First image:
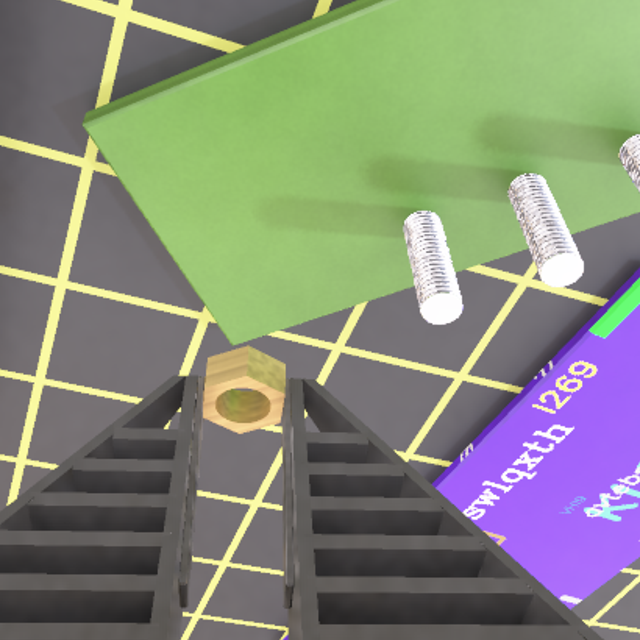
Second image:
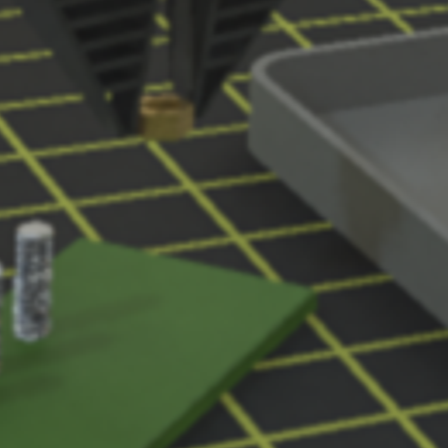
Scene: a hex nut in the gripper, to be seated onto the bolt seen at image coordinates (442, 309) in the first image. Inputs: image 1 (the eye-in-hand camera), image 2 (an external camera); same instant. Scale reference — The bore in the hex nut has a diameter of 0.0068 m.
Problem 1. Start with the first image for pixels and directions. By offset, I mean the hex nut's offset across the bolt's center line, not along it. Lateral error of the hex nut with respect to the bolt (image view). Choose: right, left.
Left

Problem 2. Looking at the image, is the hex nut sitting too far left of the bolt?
Yes

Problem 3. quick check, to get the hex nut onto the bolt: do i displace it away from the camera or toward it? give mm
away from the camera, 3 mm

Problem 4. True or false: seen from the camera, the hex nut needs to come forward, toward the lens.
False
